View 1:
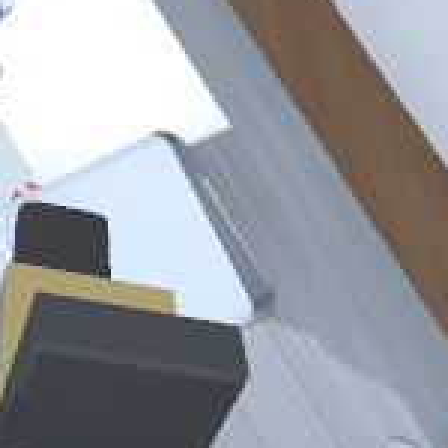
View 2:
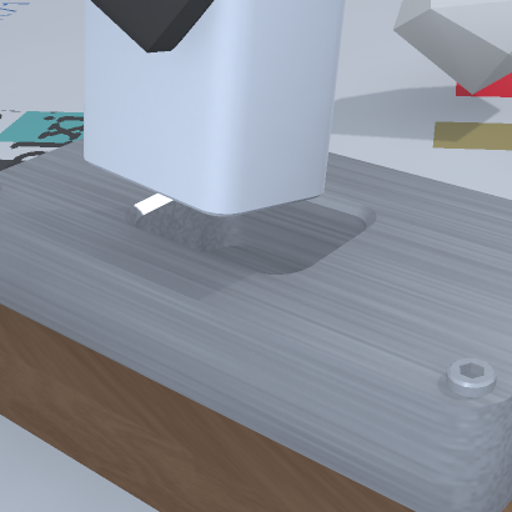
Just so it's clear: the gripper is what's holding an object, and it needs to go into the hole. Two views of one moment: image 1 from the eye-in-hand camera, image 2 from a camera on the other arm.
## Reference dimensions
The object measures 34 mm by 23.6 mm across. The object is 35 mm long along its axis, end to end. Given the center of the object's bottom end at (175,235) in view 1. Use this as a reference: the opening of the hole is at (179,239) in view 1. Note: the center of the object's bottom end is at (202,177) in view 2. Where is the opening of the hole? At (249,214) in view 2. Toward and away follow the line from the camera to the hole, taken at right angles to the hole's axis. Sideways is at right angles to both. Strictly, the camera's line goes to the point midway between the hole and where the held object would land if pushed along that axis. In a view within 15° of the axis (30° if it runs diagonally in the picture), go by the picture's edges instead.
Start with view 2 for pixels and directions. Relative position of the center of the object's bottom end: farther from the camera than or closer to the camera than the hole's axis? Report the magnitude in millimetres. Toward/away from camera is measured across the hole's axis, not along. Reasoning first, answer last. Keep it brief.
View 2: leading end at (202,177), hole at (249,214)
View 1: leading end at (175,235), hole at (179,239)
Let g be the gap along the axis, d the offset away from view 2's camera, and s the offset to the right in view 2
s ≈ -7.1 mm
In view 2 it looks 6.3 mm out along the axis: 0.9 g + 0.44 d + 0.01 s = 6.3
In view 1 it looks -1.0 mm across the axis (down is positive): 0.69 d - 0.73 s = -1.0
Solving: g = 11.5 mm, d = -9.0 mm
=> 9.0 mm closer
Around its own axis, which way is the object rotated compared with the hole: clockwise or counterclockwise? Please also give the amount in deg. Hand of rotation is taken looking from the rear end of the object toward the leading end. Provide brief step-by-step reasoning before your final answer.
Across its leading end, its midline runs from (144,187) to (253,168)
Matched to the hole, that would run from (149,189) to (249,166)
So it's rolled about 5° clockwise
=> 5 deg clockwise
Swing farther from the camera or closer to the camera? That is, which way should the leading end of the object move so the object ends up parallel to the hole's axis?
farther
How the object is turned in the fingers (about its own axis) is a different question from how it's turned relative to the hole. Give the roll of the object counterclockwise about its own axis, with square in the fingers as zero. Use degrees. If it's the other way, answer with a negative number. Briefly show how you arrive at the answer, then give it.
Across its leading end, its midline runs from (144,187) to (253,168)
Square in the fingers, that would run from (179,196) to (221,160)
So it's rolled about 32° clockwise
=> -32
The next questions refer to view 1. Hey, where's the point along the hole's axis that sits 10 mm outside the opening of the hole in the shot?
(146,260)
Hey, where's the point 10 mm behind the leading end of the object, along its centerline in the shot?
(131,260)
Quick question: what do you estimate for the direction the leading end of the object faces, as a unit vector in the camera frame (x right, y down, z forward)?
[0.78, -0.30, 0.55]
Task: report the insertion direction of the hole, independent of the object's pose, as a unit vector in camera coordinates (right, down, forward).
[0.68, -0.22, 0.70]
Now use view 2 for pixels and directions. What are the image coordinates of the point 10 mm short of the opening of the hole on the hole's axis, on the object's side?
(245,160)
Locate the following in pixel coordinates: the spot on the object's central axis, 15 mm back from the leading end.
(207,79)
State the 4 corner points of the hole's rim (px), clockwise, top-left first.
(122,216), (221,167), (377,213), (284,275)
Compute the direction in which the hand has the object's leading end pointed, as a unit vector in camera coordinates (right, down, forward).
[-0.10, 0.91, 0.40]
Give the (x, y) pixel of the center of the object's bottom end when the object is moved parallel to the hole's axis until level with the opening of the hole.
(208,242)
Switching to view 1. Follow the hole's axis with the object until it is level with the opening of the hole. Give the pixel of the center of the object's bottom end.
(213,212)
